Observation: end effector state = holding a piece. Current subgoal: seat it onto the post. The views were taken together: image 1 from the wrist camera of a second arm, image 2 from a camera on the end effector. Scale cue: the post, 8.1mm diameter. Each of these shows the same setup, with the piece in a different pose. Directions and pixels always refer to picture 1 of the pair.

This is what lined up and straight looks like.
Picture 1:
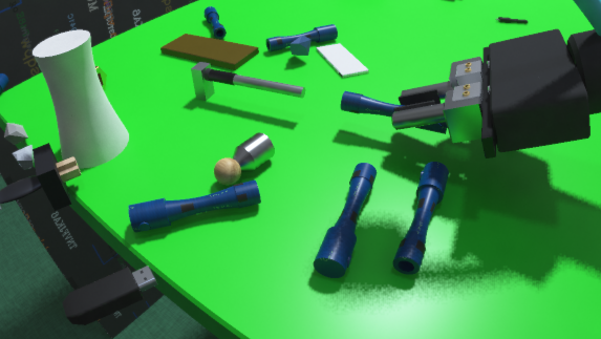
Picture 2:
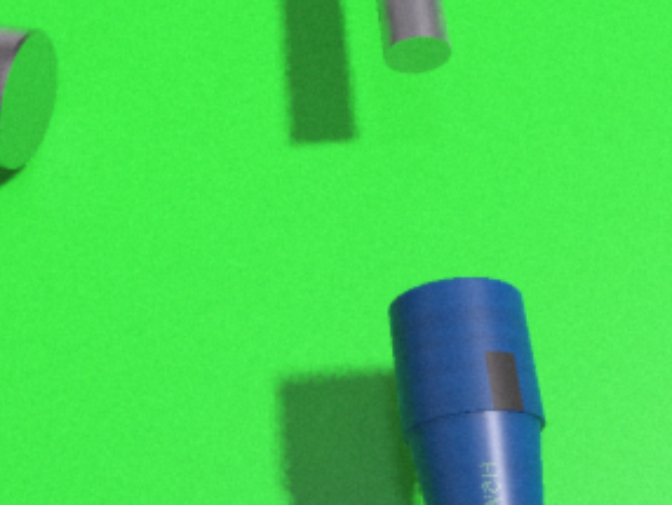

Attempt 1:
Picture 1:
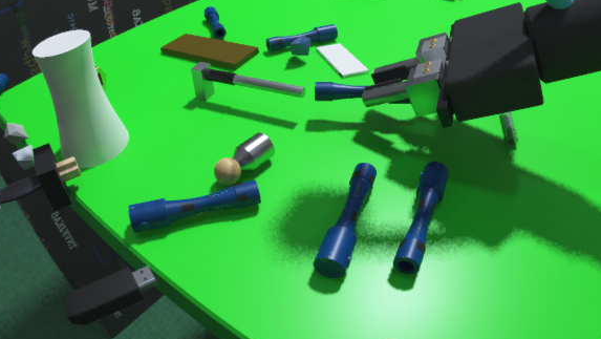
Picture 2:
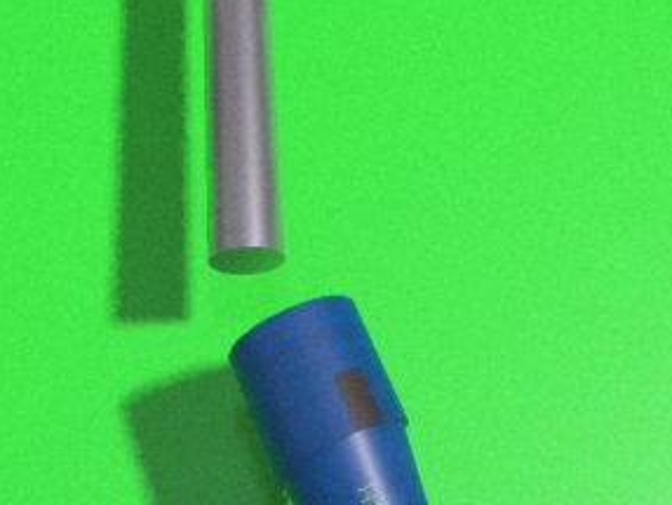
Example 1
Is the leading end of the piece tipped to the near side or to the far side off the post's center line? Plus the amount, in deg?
near side, 16 degrees
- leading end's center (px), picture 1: (315, 91)
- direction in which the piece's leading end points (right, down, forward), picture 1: [-0.99, -0.01, 0.14]
